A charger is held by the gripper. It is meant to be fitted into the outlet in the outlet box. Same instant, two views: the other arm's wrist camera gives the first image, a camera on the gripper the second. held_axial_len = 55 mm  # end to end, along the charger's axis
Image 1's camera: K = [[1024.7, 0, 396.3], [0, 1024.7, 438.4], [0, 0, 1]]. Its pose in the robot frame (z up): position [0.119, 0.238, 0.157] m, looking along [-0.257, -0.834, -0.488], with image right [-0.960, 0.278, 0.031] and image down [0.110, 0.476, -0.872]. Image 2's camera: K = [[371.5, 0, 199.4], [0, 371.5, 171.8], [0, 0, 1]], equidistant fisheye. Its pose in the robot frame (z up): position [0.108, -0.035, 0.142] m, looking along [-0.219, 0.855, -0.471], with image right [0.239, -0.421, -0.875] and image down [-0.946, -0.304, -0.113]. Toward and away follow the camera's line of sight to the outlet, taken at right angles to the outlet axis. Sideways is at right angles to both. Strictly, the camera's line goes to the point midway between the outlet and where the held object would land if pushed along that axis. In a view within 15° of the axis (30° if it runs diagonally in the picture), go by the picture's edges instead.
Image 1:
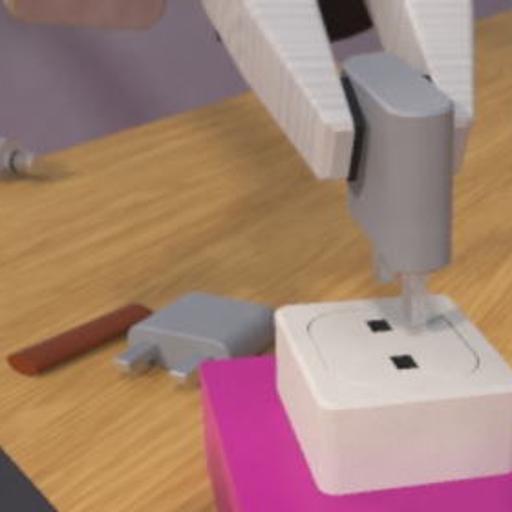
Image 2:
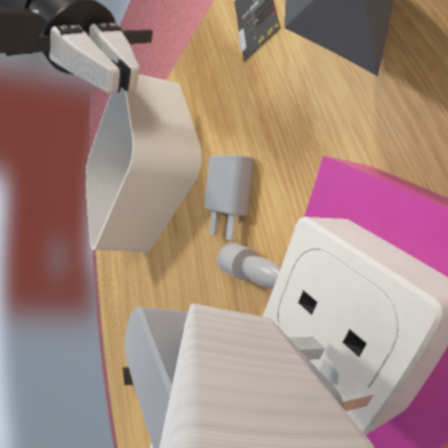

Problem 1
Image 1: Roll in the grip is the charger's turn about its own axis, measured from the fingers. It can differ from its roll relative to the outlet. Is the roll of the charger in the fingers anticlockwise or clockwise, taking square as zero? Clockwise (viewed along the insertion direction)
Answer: Anticlockwise
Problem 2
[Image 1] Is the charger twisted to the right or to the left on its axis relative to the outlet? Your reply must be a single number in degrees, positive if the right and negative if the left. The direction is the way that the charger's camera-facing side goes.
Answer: 4
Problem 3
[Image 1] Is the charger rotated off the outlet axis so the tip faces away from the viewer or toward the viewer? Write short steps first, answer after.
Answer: If it were straight, the charger would be seen about 69° from end-on
It's seen about 60° from end-on
Its tail end leans 69 - 60 = 9° toward the viewer, so its tip points away from the viewer
=> Away
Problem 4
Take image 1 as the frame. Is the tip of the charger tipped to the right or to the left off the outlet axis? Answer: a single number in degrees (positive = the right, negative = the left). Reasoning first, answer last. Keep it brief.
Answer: Tip at (399, 298)
50 mm back along its center line: (396, 101)
If it were straight, that would be at (406, 92)
The difference has a component of 9.8 px to the left
At about 4.45 px/mm, that's 9.8 / 4.45 = 2.2 mm
Its tail end leans asin(2.2 / 50) = 3° that way, so its tip points to the right
=> 3
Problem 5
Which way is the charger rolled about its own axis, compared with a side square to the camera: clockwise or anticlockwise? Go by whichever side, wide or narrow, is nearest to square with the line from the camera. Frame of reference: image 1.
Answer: Anticlockwise
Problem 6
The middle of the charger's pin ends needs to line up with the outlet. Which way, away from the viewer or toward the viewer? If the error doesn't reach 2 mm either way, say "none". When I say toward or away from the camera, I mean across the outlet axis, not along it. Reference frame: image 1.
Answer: Toward
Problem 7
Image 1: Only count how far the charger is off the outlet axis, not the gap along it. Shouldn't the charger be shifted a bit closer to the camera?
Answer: Yes
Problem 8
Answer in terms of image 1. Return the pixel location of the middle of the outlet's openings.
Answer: (391, 343)
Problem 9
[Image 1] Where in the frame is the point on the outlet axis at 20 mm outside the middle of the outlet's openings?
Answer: (393, 264)
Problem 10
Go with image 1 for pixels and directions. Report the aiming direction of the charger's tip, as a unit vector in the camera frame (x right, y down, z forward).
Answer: [0.01, 0.79, 0.61]
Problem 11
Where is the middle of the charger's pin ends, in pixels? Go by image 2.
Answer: (339, 369)
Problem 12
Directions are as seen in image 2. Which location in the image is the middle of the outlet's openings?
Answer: (329, 321)
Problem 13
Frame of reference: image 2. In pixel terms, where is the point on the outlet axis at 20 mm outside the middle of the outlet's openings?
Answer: (279, 332)
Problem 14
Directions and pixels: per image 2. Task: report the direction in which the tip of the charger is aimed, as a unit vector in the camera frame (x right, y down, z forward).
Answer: [0.90, 0.23, 0.37]
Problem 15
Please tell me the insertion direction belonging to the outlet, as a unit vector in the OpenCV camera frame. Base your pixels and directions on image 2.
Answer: [0.88, 0.11, 0.47]
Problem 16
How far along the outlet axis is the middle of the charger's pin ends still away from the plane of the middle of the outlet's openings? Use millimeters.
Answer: 5.7 mm
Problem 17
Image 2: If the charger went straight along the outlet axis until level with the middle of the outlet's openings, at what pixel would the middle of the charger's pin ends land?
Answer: (352, 364)
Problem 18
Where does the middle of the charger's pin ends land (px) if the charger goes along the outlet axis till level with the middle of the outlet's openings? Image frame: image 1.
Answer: (398, 319)
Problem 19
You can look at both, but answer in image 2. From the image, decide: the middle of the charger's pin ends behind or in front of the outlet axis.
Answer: In front
